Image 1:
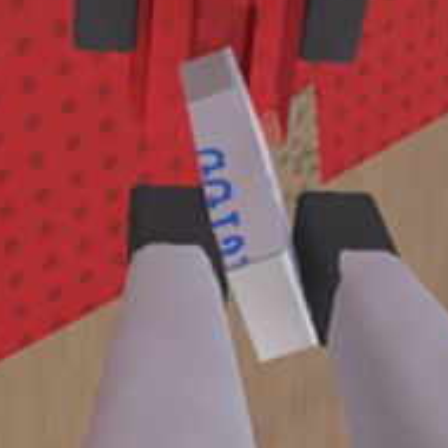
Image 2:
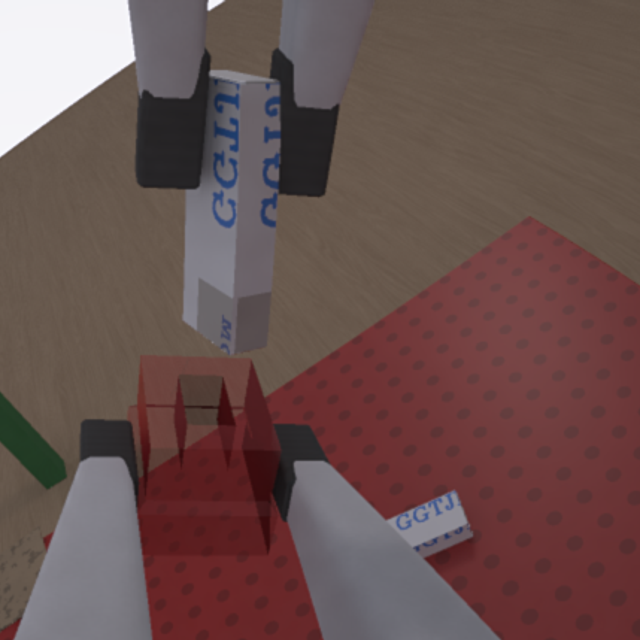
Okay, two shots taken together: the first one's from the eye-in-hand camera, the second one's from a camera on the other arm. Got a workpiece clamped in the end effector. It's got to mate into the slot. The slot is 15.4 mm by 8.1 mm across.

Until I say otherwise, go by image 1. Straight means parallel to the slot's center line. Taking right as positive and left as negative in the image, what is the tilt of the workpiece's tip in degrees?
-2°
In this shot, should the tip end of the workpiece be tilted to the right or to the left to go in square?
It should be tilted to the right.
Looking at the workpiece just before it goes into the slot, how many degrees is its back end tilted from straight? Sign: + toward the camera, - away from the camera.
-5°
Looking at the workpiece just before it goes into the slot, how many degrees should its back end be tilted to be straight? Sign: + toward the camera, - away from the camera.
+5°
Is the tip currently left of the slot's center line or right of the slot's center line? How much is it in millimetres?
Left, 2 mm
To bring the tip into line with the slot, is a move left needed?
No
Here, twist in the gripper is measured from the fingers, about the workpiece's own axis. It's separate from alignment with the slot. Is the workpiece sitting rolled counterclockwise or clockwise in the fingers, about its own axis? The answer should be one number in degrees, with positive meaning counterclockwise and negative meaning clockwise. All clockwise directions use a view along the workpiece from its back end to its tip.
+24
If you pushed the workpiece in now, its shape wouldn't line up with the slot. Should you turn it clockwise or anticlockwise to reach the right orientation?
Turn it clockwise.
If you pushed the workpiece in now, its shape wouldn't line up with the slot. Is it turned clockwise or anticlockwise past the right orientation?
It's turned anticlockwise past it.
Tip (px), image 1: x=221, y=98
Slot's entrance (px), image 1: x=224, y=56
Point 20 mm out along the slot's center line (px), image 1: x=238, y=125
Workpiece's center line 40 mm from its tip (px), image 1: x=270, y=298
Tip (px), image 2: x=223, y=334
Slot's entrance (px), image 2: x=206, y=398
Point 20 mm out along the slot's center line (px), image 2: x=219, y=293
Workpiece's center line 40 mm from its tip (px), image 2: x=232, y=87
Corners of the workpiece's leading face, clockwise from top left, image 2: x=182, y=321, x=218, y=314, x=266, y=347, x=229, y=356
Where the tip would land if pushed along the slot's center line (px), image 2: x=214, y=398
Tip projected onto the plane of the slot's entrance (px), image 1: x=213, y=57
